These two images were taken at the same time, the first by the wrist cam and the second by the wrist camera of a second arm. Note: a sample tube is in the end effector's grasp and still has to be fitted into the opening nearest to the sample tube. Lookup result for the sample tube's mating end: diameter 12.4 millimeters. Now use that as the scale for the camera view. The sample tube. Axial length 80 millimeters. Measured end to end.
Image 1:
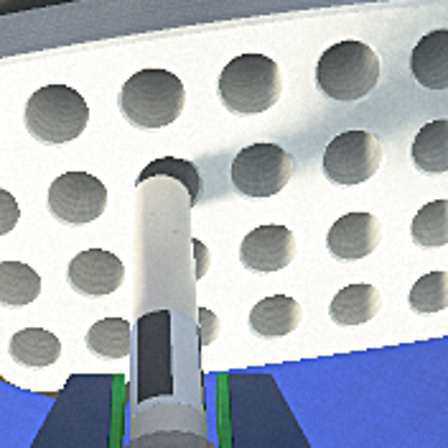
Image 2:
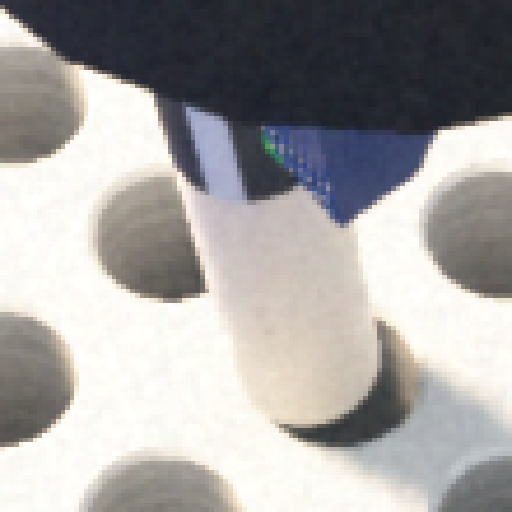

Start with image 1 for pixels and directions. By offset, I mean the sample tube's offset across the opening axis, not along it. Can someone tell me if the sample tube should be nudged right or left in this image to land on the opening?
It should be nudged right.
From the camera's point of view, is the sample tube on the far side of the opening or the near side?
The far side
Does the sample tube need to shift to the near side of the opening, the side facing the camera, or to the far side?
near
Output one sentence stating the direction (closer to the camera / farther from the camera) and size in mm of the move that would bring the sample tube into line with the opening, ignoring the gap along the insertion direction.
Move it 2.0 mm closer to the camera.
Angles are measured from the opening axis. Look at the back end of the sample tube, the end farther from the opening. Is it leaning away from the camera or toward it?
Away
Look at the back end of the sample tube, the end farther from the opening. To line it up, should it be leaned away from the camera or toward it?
Toward it
